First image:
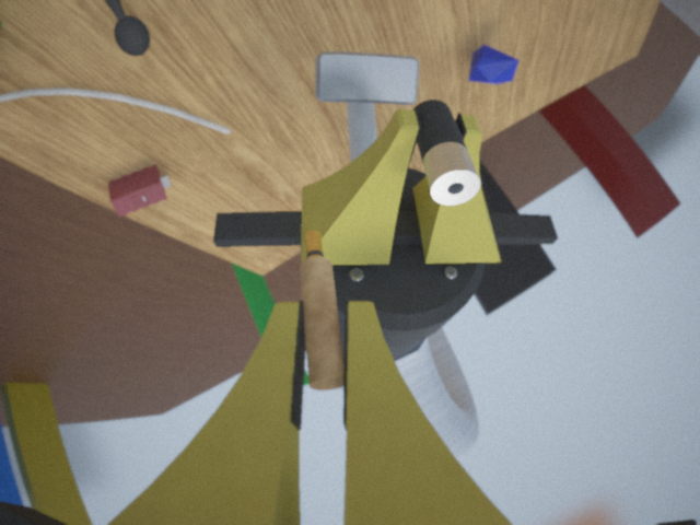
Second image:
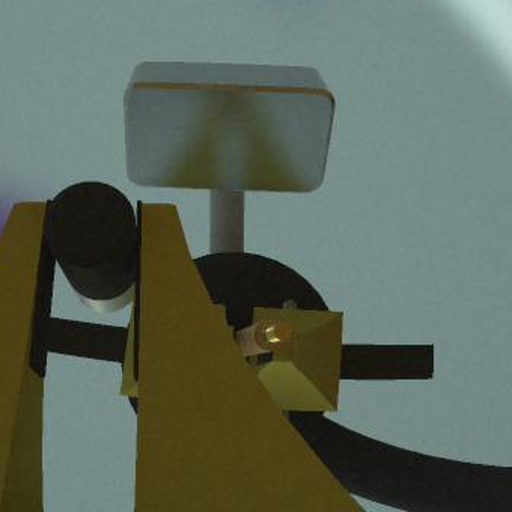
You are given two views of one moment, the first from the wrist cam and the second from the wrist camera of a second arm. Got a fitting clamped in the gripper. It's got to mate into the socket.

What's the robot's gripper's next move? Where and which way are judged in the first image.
Tilt the fitting's back end 4 degrees left and 3 degrees away from the camera, pivoting on its tip. Move the fitting 33 mm right. Then push it straight in.
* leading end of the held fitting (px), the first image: (313, 235)
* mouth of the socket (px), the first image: (455, 188)
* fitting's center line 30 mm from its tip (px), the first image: (326, 366)
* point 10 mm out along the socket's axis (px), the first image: (466, 223)
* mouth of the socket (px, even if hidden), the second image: (106, 280)
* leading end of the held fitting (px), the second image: (282, 331)
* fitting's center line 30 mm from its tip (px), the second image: (245, 342)
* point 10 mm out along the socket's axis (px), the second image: (110, 293)
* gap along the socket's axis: 7 mm
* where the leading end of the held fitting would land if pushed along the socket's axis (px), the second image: (291, 324)
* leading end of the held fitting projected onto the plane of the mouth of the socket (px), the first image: (313, 211)
